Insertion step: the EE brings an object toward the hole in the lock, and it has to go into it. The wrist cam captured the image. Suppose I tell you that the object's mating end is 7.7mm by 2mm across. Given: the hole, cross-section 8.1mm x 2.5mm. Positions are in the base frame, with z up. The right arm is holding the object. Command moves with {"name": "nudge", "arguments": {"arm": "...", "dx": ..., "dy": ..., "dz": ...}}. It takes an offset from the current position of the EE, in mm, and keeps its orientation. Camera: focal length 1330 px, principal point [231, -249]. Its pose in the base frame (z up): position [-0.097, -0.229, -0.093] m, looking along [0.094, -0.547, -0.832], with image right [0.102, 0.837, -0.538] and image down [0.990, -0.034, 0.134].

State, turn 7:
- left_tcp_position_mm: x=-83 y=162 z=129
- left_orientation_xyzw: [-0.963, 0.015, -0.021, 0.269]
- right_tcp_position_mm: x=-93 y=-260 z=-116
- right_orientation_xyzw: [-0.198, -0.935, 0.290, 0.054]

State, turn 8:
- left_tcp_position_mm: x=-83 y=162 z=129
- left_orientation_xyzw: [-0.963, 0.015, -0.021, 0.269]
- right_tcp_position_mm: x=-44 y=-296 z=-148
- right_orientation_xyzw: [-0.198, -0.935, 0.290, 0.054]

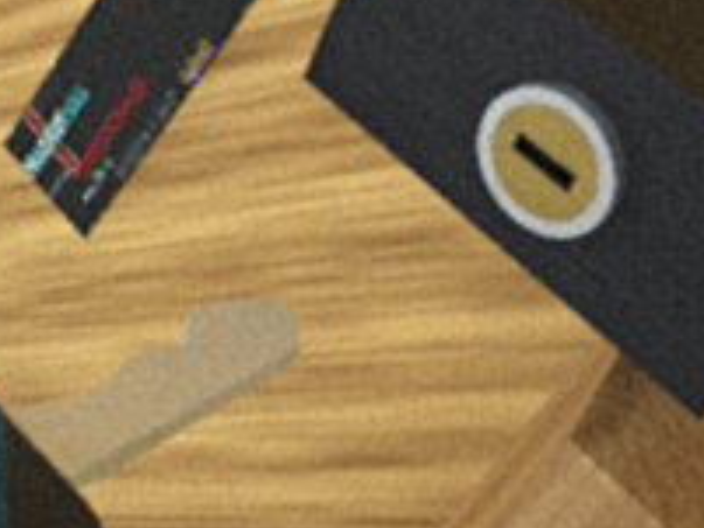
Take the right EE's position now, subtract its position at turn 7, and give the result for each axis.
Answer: x=49 y=-36 z=-32

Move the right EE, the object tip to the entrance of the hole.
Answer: {"name": "nudge", "arguments": {"arm": "right", "dx": 4, "dy": 7, "dz": -46}}

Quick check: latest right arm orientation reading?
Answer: [-0.198, -0.935, 0.290, 0.054]
